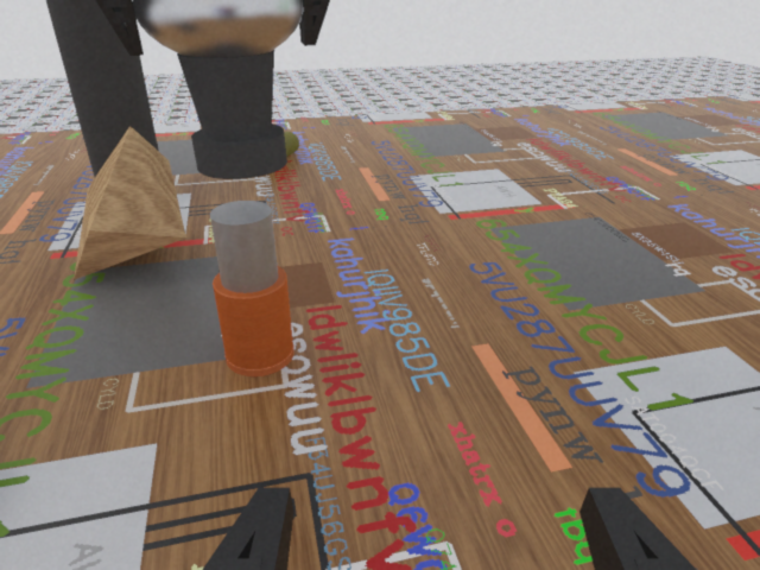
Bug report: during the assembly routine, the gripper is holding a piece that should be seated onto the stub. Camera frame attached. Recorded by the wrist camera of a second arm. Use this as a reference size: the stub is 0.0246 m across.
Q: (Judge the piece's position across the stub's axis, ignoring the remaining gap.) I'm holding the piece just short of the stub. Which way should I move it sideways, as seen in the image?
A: Left.
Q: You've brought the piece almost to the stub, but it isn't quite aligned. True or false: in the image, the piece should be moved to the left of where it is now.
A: True
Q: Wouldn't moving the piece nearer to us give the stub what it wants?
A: Yes
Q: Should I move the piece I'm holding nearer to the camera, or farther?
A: I should move it nearer.
